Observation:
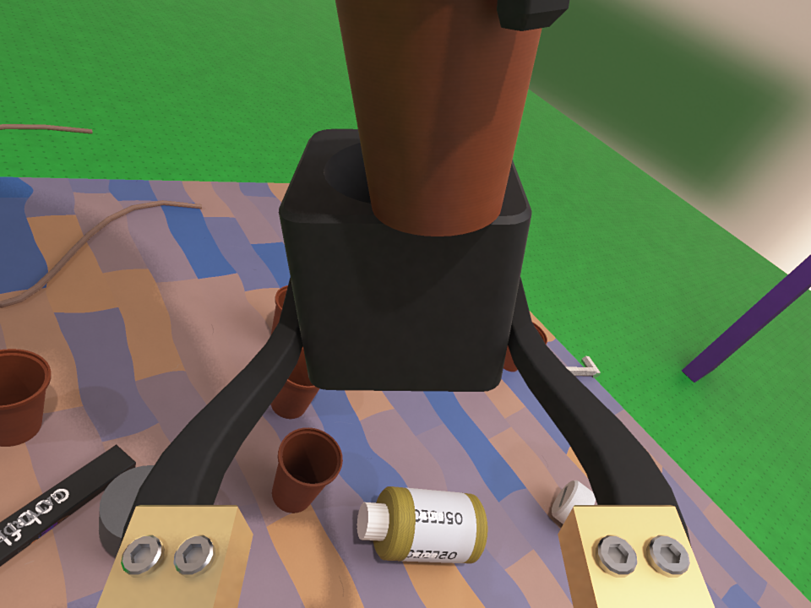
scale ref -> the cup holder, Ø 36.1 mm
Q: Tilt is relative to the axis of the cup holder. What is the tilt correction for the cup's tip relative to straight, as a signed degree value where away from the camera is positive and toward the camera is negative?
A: +2°

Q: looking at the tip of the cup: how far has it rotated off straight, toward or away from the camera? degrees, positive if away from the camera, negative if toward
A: -2°

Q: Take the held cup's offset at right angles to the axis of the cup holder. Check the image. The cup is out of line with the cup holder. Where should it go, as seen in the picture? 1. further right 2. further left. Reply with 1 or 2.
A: 2

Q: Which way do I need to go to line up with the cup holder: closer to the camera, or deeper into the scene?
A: Deeper into the scene.

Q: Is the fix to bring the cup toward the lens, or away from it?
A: Away from the lens, 17.6 mm.

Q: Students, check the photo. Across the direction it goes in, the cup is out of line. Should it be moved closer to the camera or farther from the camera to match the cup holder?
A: Farther
